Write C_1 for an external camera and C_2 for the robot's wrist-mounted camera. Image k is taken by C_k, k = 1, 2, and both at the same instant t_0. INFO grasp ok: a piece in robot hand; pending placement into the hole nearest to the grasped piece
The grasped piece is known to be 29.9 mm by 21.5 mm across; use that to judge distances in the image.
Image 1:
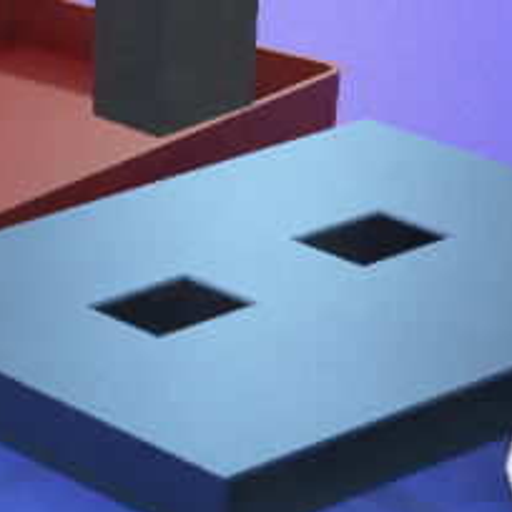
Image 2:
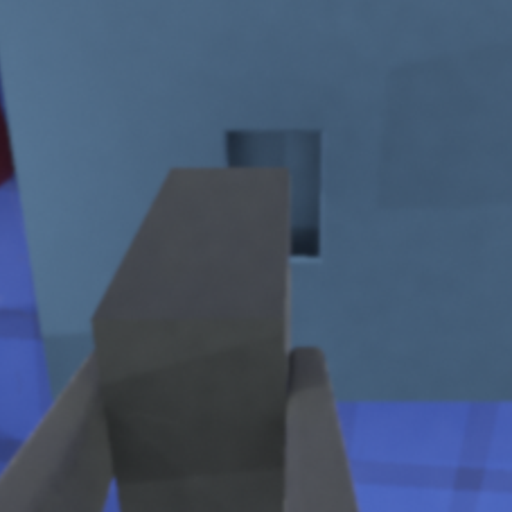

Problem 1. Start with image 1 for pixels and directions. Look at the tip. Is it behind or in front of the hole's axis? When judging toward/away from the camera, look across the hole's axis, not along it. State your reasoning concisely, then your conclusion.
Image 1: tip at (172, 110), hole at (172, 304)
Image 2: tip at (233, 245), hole at (274, 197)
Let g be the gap along the axis, d the offset away from image 1's camera, and s the offset to the right in image 1
s ≈ -3.0 mm
In image 1 it looks 44.0 mm out along the axis: 0.93 g + 0.38 d = 44.0
In image 2 it looks -6.9 mm across the axis (right is positive): -0.77 d + 0.64 s = -6.9
Solving: g = 44.7 mm, d = 6.5 mm
Final answer: Behind
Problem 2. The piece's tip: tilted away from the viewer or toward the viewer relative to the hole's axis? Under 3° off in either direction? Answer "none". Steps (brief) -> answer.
Tip at (172, 110)
20 mm back along its center line: (175, 24)
If it were straight, that would be at (178, 23)
The difference has a component of 0.8 px toward the viewer
At about 1.32 px/mm, that's 0.8 / 1.32 = 0.6 mm
Its tail end leans asin(0.6 / 20) = 2° that way, so its tip points away from the viewer
Final answer: none
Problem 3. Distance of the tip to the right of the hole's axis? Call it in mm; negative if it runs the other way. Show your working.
Tip at (172, 110), hole at (172, 304)
Gap along the axis ≈ 44.9 mm
Pushed straight in, it lands at (160, 293)
Its miss has a component of 12.8 px to the left
Scale that way ≈ 4.28 px/mm
Offset = 12.8 / 4.28 = 3.0 mm
Final answer: -3.0
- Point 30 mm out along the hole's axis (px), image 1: (180, 182)
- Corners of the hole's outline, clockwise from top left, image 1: (90, 306), (185, 274), (254, 302), (158, 335)
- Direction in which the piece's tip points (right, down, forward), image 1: [0.06, 0.84, 0.54]
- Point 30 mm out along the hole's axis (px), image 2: (271, 235)
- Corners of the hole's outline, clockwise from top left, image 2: (225, 132), (322, 133), (319, 258), (230, 258)
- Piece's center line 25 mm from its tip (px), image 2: (223, 300)
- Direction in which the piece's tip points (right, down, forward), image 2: [-0.02, -0.48, 0.88]
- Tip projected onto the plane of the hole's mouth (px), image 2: (247, 187)
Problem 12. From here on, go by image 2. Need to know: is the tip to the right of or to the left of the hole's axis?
Left
